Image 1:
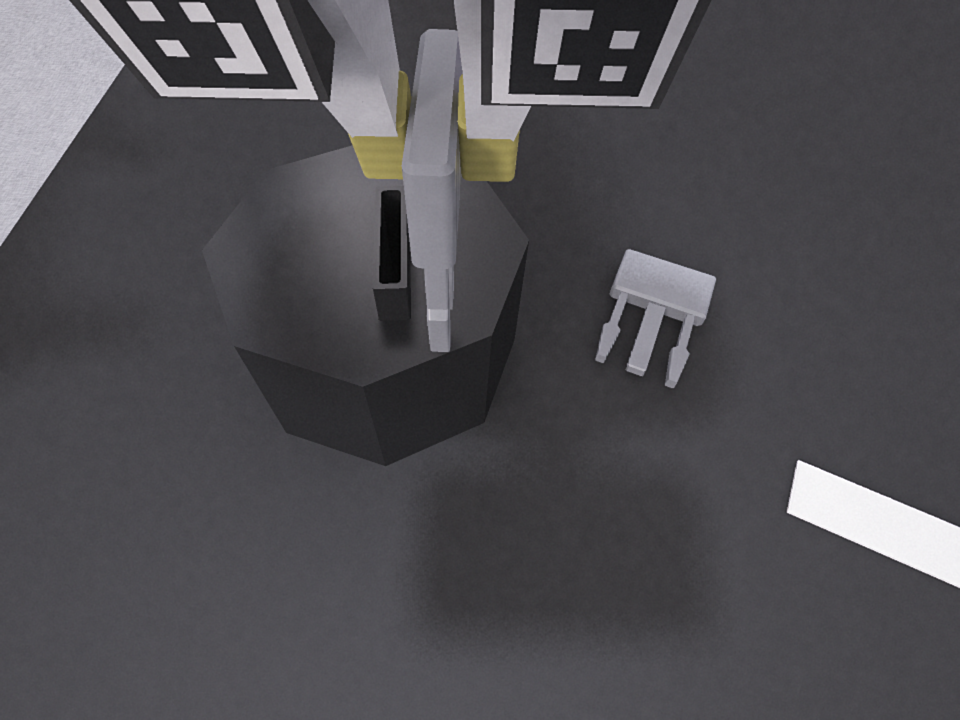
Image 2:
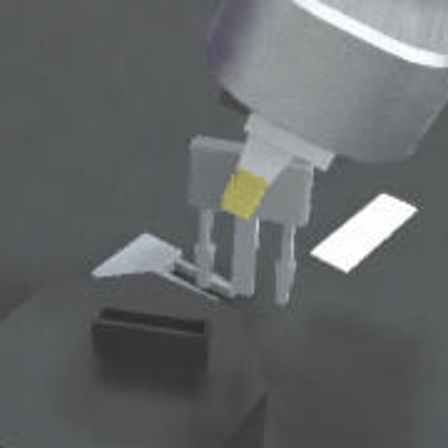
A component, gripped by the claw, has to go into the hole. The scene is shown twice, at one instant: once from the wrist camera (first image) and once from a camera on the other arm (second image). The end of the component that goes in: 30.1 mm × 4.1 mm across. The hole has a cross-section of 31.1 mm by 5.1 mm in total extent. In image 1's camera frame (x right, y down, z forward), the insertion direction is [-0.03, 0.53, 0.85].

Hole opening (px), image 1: [390, 234]
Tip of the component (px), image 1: [443, 299]
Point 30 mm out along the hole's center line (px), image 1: [375, 128]
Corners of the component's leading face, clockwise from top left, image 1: [438, 252], [456, 252], [449, 352], [430, 351]
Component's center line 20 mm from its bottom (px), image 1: [441, 234]
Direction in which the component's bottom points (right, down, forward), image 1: [-0.03, 0.53, 0.85]
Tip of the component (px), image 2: [242, 291]
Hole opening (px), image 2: [152, 320]
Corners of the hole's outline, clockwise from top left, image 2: [102, 307], [206, 322], [203, 334], [97, 318]
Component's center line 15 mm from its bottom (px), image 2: [245, 250]
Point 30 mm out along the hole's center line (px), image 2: [153, 237]
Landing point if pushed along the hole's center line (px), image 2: [241, 304]
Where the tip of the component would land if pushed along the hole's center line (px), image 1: [444, 313]
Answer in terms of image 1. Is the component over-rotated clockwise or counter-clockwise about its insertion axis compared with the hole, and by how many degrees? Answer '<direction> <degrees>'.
clockwise 5.6
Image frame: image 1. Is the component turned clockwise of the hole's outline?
Yes.
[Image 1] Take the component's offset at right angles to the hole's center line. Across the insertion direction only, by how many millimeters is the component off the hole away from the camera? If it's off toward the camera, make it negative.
-25.2 mm
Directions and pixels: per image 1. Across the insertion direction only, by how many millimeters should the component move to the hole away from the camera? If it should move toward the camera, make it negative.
+25.2 mm
